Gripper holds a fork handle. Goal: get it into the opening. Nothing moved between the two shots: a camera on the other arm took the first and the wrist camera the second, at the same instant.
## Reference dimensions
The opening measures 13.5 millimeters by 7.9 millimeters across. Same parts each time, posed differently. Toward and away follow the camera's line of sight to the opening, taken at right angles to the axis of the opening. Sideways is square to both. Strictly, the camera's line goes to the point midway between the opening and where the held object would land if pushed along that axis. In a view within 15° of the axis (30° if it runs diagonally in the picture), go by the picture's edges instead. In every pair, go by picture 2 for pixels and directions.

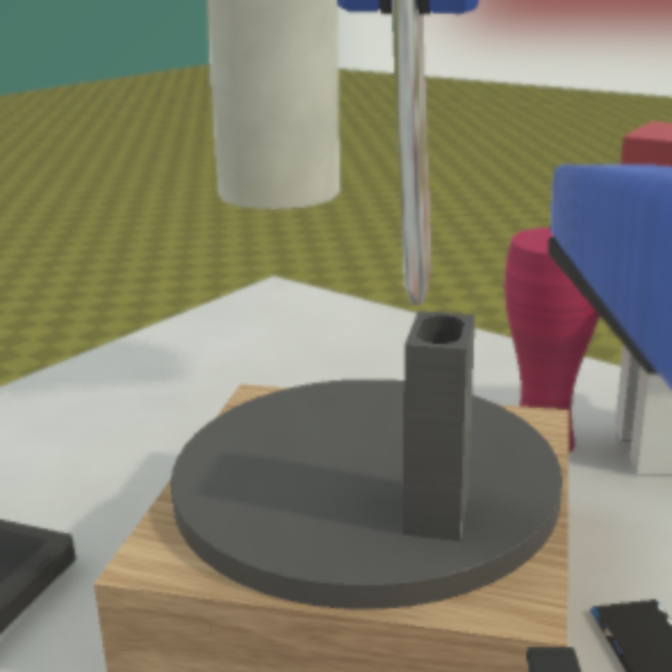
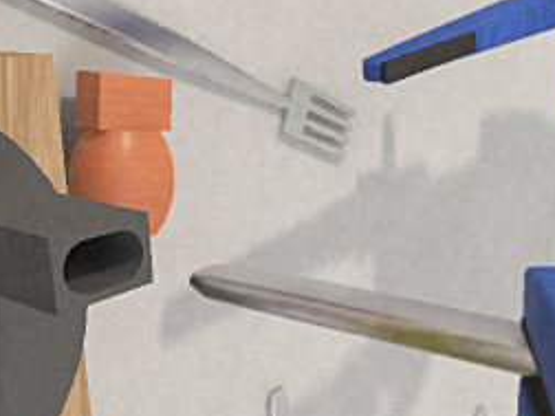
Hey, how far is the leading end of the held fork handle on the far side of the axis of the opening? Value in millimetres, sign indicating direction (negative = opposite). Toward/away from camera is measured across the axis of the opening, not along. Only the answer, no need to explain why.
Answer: 9.5
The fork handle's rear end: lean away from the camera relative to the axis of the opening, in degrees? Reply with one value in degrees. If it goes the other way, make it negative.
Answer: 7
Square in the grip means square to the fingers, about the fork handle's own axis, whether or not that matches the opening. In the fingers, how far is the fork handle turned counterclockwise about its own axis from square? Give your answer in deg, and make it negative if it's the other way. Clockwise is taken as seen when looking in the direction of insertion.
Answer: 0

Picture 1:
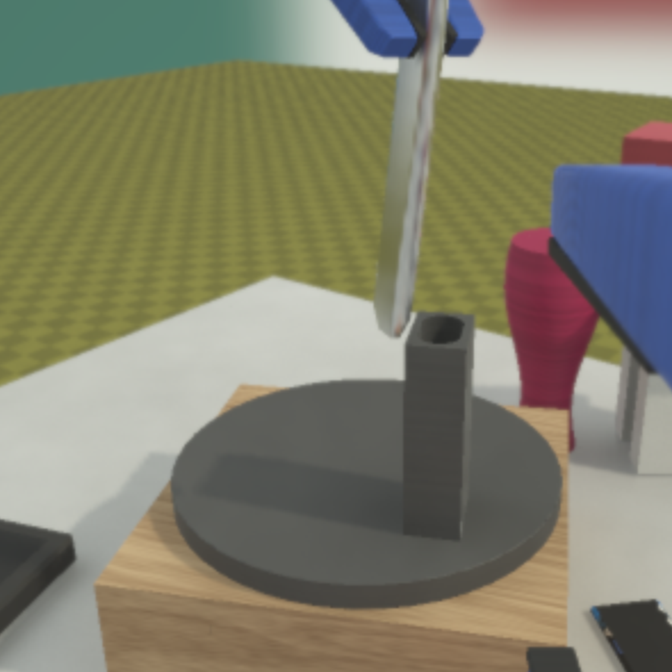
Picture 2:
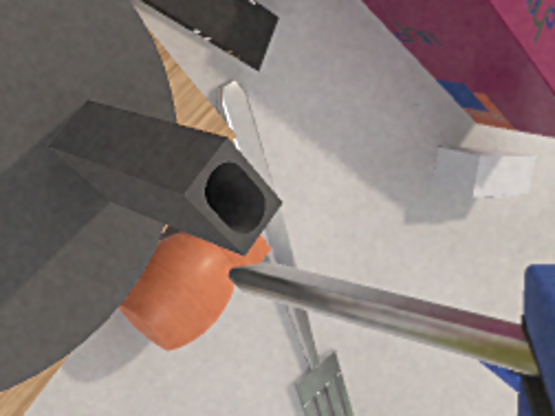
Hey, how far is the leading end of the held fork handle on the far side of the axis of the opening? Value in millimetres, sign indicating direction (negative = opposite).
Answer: 4.7
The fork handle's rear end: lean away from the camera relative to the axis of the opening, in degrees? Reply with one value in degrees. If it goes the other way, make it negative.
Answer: 2
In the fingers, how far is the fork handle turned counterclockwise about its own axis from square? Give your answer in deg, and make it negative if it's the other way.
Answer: -7

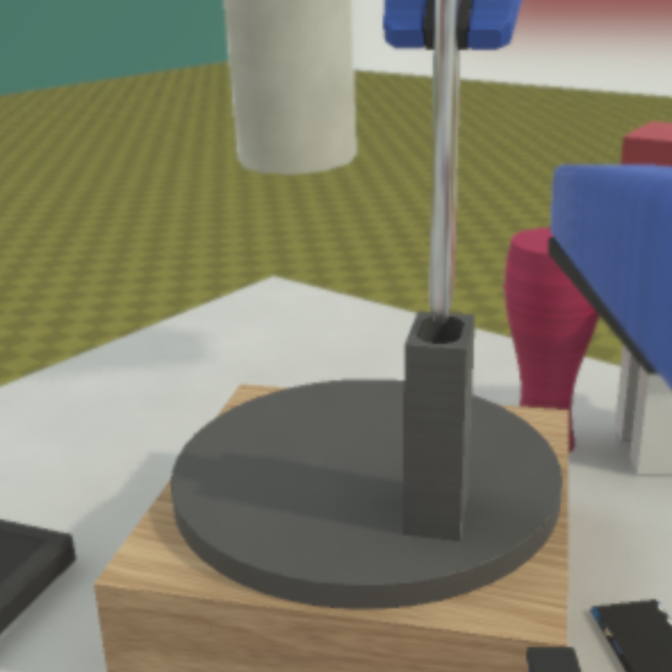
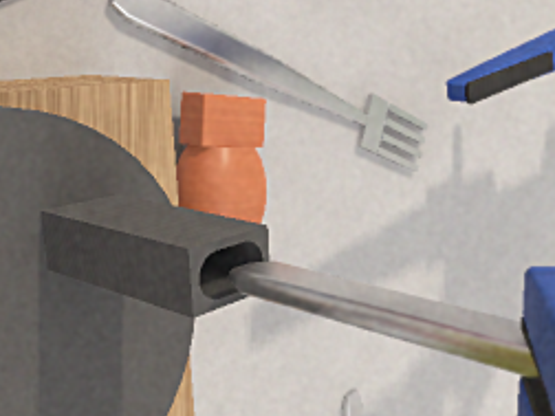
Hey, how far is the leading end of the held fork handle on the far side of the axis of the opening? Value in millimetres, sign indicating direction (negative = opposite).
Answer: 0.0
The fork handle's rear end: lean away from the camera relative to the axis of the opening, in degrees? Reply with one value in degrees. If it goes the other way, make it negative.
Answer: 0
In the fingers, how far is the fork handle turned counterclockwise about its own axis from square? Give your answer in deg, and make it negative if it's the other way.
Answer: 0

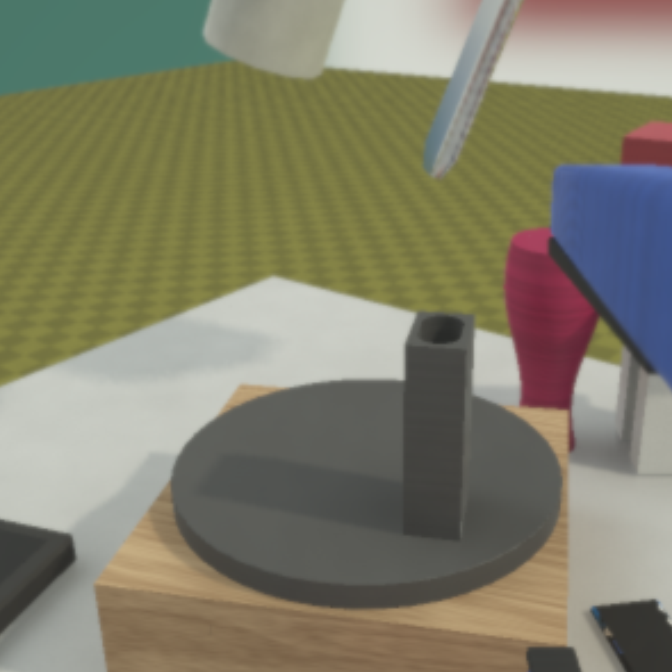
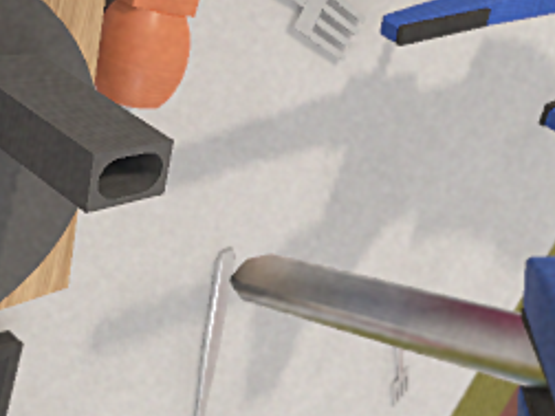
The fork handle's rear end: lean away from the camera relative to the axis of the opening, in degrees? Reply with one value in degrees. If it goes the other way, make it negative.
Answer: -15
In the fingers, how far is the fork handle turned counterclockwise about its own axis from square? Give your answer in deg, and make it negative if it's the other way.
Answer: 28

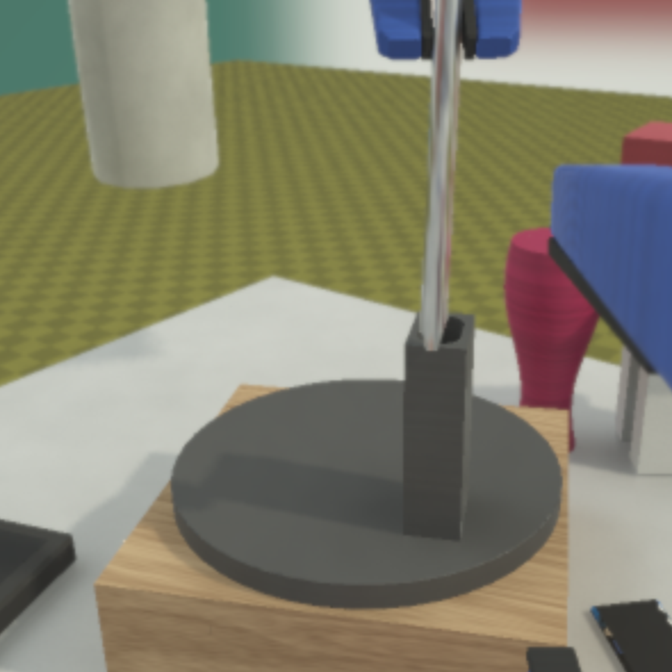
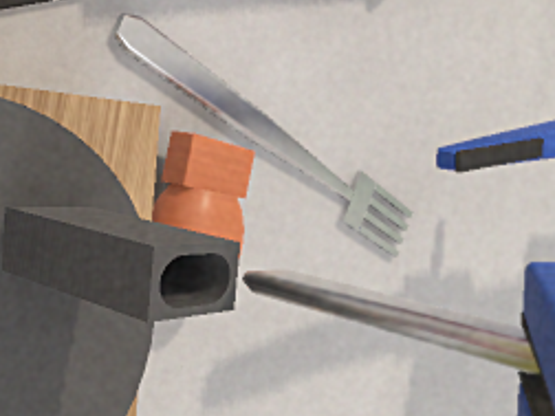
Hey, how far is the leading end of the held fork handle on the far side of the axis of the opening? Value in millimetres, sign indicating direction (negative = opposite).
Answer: 10.6
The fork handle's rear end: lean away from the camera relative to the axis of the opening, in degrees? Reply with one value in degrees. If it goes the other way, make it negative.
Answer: -4
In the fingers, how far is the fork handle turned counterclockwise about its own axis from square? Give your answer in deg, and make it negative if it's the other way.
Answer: -13

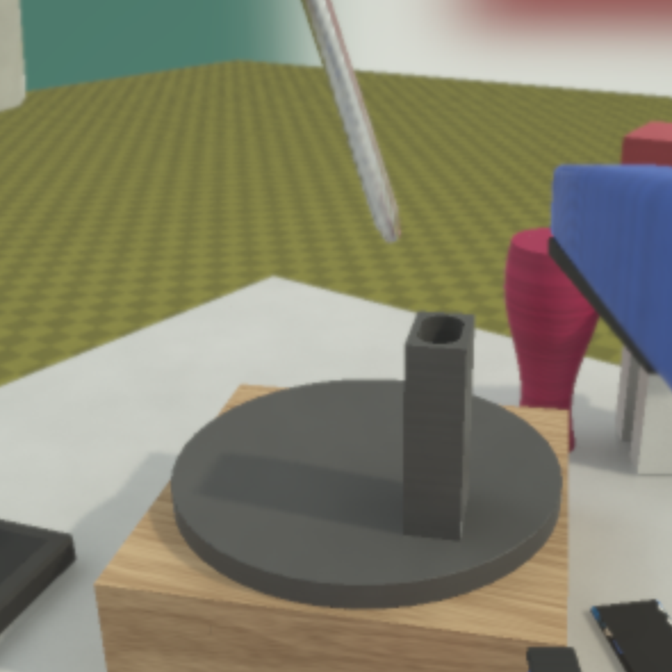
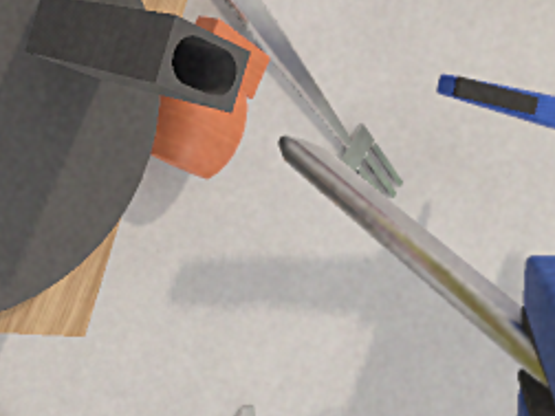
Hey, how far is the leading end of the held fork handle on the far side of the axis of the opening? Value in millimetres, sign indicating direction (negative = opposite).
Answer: 4.1
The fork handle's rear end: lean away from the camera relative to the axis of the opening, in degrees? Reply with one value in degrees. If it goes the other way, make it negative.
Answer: -3
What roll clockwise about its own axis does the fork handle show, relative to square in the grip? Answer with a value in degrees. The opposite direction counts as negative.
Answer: 18
